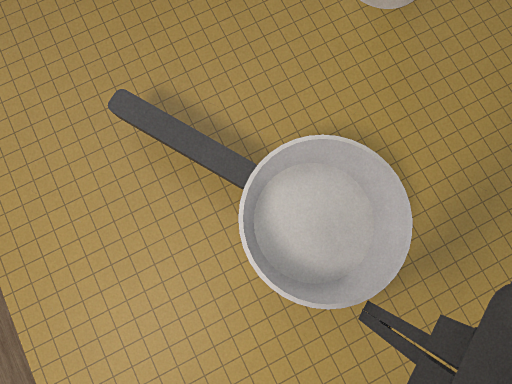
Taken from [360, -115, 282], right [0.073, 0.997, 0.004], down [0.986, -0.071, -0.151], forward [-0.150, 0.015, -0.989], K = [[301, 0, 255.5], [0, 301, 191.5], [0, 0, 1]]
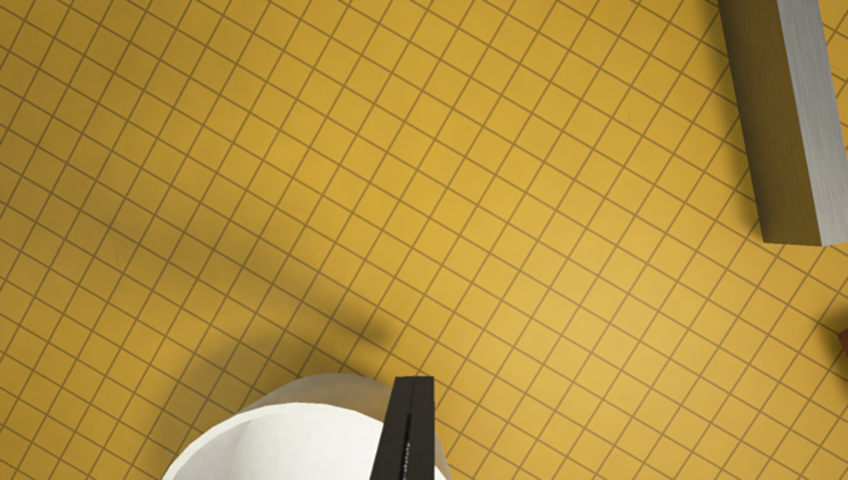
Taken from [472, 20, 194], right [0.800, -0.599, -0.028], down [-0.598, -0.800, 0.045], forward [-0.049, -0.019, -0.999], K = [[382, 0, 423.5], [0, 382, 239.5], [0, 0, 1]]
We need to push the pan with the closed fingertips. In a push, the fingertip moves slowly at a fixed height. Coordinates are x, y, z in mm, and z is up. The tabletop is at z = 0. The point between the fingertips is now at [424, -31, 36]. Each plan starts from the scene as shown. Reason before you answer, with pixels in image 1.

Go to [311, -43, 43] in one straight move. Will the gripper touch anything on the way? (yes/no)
Path of the gripper's tip: [368, 312] to [337, 171]
Height above the table: 36 mm to 43 mm
After 6 mm, a finger hits the pan at [372, 295].
Answer: yes

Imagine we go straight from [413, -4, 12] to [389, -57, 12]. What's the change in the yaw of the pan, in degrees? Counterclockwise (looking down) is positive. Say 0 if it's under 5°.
Center of mass: [306, 214]
Path: [386, 290] to [322, 266]
Looking along the push, its line passes 37 mm left of the center of mass.
Pushing on the left turns it clockwise.
Answer: -14
